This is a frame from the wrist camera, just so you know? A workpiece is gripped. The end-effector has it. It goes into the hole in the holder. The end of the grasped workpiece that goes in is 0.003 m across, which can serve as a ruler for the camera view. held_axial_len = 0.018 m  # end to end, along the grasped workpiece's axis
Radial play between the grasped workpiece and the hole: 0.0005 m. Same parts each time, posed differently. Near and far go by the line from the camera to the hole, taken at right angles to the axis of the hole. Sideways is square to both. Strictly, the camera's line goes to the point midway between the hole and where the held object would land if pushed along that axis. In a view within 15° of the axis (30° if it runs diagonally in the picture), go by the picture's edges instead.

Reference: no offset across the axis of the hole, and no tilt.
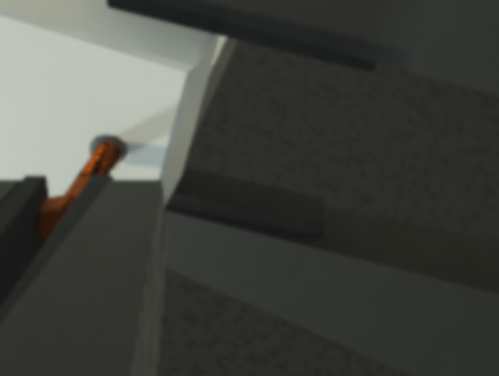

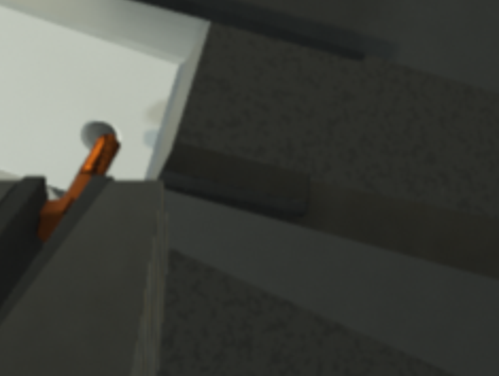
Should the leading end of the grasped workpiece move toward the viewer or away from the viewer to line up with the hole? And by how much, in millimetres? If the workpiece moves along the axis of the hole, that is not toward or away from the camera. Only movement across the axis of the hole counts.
away, 1.4 mm
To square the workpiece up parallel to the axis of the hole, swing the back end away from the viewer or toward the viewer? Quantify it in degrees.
0.0 degrees

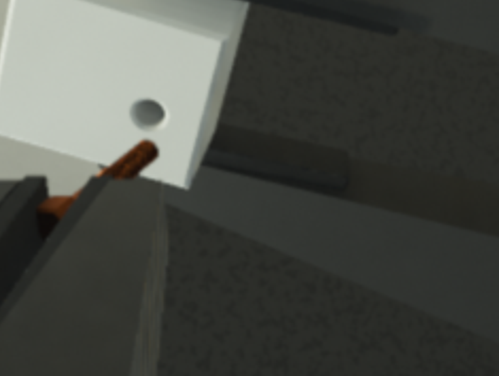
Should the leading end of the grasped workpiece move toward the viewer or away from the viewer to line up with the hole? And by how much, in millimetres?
away, 2.3 mm

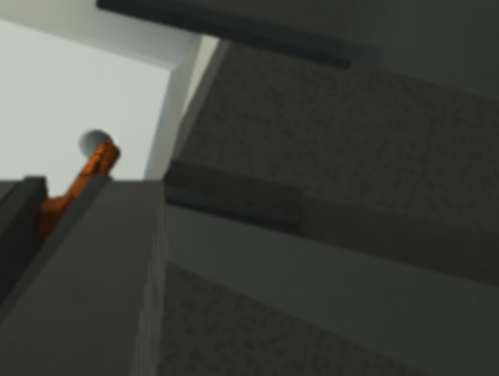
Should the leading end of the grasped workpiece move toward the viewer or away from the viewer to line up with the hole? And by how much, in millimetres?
away, 4.8 mm
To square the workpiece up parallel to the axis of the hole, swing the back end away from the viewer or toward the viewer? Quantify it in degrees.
away, 0.4 degrees

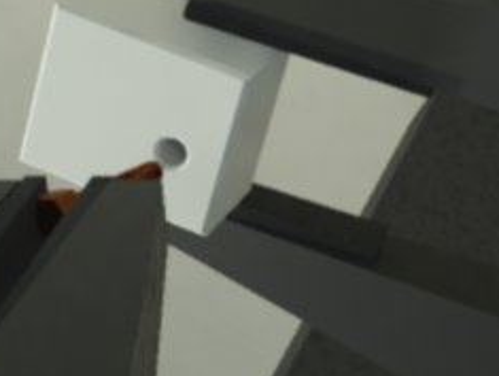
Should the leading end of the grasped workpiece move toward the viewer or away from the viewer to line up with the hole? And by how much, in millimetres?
away, 1.7 mm
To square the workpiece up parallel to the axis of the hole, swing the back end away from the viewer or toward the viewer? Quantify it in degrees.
toward, 4.8 degrees

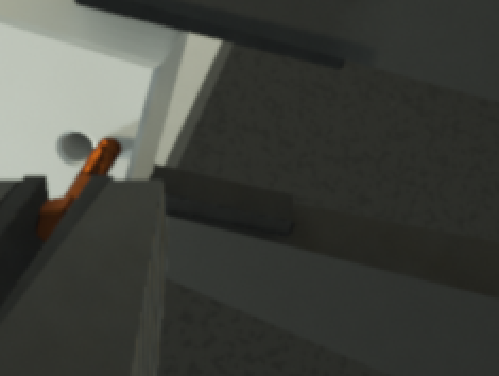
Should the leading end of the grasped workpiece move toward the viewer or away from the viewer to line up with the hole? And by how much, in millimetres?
away, 2.8 mm
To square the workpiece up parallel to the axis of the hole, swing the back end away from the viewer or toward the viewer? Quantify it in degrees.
toward, 2.6 degrees

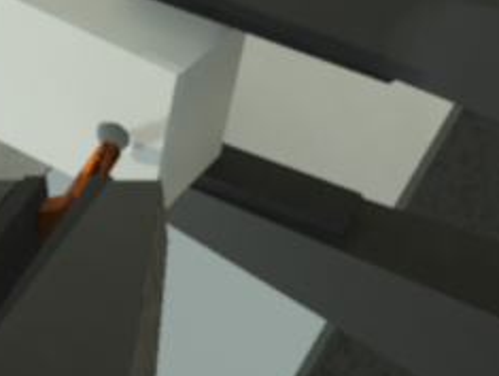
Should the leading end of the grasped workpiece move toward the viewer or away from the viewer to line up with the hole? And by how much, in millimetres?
toward, 0.9 mm
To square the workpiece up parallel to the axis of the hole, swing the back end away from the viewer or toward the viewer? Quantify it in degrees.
away, 17.8 degrees

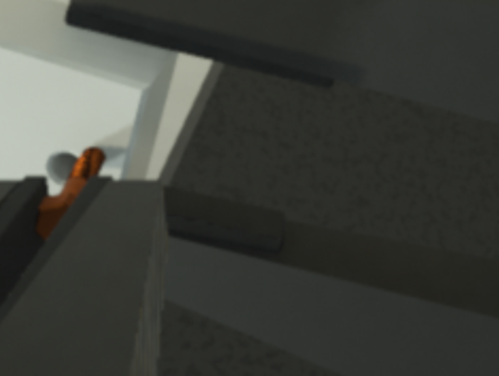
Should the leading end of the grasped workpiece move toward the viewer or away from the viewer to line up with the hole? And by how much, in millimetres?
away, 3.5 mm
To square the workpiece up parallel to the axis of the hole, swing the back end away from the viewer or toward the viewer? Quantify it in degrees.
away, 6.0 degrees
